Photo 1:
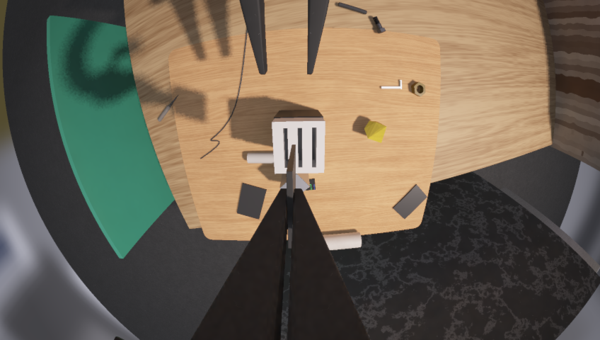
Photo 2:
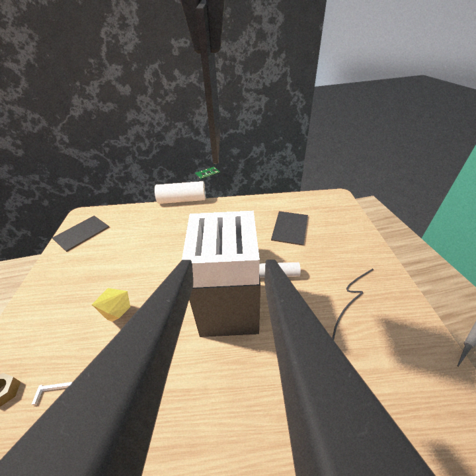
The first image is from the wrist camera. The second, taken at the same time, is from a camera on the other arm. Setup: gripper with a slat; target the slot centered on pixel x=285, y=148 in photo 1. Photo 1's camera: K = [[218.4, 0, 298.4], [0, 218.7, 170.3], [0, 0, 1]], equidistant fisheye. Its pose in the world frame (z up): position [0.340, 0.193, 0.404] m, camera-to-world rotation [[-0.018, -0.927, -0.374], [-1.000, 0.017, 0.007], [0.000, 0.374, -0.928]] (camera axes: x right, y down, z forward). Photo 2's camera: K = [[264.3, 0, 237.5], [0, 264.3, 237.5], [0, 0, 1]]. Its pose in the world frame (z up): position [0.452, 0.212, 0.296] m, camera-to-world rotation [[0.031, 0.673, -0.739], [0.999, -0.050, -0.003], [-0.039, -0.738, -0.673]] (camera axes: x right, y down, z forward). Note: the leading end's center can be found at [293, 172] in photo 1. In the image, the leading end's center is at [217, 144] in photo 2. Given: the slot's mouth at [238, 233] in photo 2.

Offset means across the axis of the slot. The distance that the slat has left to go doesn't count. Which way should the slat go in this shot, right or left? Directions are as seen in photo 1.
It should go left.
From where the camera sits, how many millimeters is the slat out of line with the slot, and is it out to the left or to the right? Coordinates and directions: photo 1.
12.0 mm, to the right
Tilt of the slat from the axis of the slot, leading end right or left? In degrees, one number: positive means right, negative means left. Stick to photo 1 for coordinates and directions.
1
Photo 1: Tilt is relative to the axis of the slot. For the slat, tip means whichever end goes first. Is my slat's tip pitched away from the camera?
Yes.
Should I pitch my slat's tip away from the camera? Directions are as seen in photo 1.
No.
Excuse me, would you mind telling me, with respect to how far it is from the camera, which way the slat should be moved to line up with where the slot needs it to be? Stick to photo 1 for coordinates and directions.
Farther from the camera
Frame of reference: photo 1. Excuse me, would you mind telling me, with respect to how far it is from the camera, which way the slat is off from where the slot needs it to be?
Too near the camera
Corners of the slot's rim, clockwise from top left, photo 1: [282, 128], [287, 128], [288, 167], [284, 167]
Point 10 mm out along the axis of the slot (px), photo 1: [285, 150]
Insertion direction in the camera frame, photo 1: [0.00, -0.37, 0.93]
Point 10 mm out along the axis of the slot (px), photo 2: [238, 225]
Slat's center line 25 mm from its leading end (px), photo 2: [213, 109]
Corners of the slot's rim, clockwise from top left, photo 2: [235, 216], [240, 216], [243, 253], [236, 254]
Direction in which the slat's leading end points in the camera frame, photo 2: [0.03, 0.69, 0.73]
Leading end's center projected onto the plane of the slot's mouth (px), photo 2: [225, 236]
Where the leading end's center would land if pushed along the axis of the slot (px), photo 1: [295, 146]
